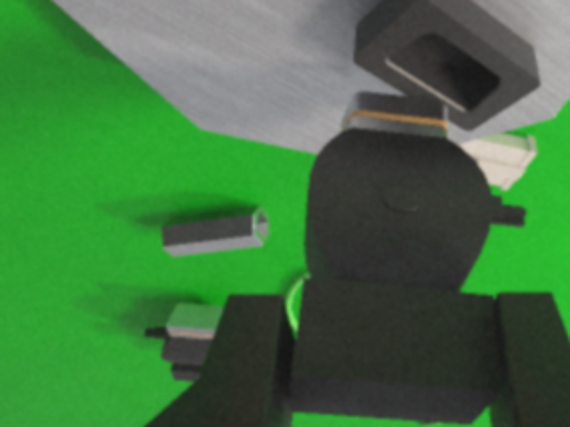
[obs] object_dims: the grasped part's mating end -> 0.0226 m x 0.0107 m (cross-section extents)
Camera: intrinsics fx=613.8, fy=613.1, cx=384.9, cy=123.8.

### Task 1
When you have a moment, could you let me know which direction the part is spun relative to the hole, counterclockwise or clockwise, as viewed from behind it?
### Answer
Counterclockwise
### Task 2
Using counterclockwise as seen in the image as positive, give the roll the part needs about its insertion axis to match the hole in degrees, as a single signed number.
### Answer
-32
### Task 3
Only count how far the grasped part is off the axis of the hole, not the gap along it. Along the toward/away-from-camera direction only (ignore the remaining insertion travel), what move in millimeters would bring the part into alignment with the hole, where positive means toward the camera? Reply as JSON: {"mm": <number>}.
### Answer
{"mm": 11.0}
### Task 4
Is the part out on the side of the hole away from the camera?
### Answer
Yes
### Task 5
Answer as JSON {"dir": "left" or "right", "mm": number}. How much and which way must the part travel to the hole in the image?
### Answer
{"dir": "right", "mm": 10.5}
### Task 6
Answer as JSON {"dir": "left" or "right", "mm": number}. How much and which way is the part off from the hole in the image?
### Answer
{"dir": "left", "mm": 10.5}
